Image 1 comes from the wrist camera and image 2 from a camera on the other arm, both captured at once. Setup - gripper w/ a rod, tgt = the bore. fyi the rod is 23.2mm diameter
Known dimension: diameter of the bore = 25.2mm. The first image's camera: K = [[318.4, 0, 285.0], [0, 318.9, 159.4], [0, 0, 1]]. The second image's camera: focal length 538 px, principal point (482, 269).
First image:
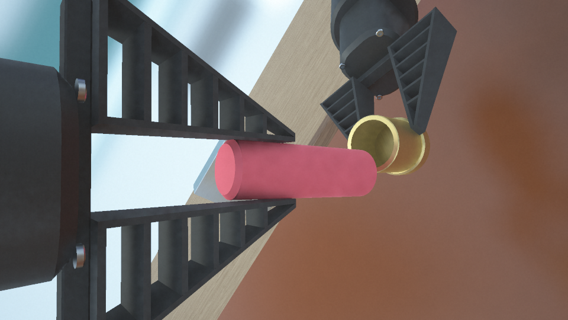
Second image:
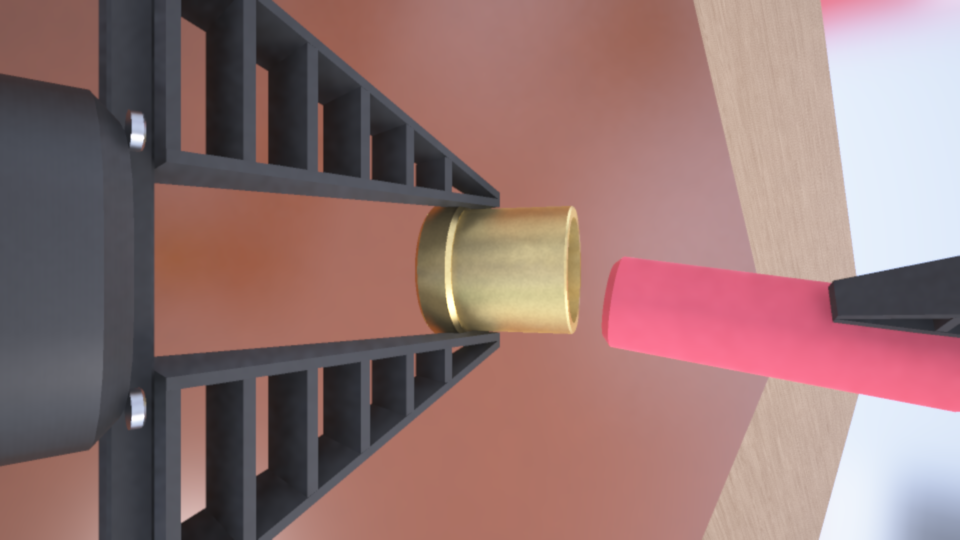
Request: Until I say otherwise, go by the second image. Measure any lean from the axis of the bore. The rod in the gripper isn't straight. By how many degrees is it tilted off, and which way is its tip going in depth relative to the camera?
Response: 5.9°, tip away from the camera
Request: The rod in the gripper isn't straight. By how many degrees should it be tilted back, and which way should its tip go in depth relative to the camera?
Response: 5.9°, tip toward the camera
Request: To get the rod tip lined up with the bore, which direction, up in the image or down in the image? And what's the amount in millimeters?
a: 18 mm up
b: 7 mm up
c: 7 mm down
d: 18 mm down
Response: b
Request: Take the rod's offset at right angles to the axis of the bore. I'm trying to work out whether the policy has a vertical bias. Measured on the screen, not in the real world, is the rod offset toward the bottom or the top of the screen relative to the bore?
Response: Bottom
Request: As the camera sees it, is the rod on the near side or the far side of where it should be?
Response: the far side
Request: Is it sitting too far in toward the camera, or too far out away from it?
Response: Too far out away from it
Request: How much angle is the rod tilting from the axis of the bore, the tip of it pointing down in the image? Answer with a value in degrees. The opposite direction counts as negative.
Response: -8.1
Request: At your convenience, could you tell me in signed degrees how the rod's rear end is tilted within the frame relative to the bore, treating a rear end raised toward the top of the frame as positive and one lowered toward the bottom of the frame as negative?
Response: -8.1°
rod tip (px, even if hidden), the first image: (361, 173)
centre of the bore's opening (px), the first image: (371, 144)
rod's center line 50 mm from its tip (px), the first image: (277, 170)
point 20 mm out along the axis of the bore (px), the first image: (348, 141)
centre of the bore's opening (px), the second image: (574, 269)
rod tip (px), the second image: (610, 300)
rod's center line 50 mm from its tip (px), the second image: (836, 336)
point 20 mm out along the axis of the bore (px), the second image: (663, 269)
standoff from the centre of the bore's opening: 8 mm
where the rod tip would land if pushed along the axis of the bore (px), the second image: (580, 299)
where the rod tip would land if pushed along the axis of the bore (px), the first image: (369, 172)
